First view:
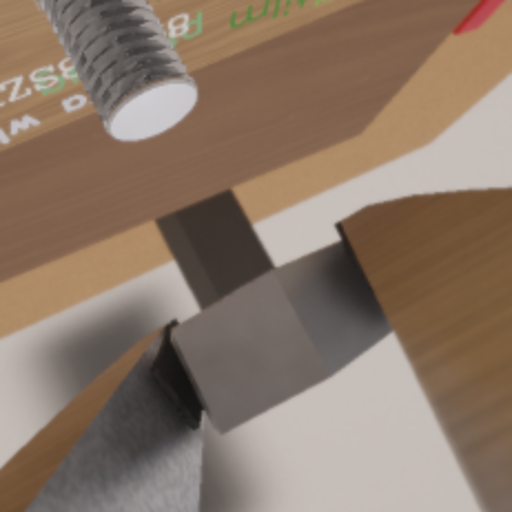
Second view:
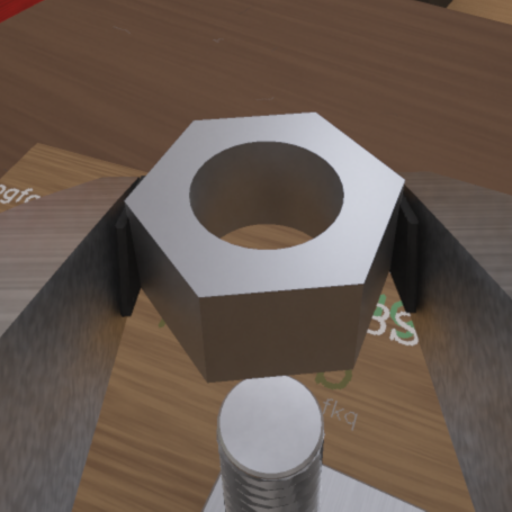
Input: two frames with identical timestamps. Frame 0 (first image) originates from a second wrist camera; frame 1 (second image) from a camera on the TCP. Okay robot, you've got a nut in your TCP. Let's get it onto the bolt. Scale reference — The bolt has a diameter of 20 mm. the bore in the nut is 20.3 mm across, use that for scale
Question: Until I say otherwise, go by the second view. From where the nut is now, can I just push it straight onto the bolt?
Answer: Yes. It's lined up and straight, so push it straight on.
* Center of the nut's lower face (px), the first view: x=253, y=291
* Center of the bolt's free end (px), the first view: x=154, y=113
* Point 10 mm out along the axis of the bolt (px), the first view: x=178, y=155
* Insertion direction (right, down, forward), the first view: [-0.49, -0.84, 0.24]
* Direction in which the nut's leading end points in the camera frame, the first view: [-0.48, -0.85, 0.23]
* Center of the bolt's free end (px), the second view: x=270, y=420
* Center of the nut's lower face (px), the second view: x=266, y=275
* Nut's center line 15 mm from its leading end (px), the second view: x=266, y=201
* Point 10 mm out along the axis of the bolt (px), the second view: x=269, y=388
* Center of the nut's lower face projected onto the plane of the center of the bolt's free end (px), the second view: x=269, y=420
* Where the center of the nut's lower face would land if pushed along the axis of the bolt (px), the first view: x=155, y=113
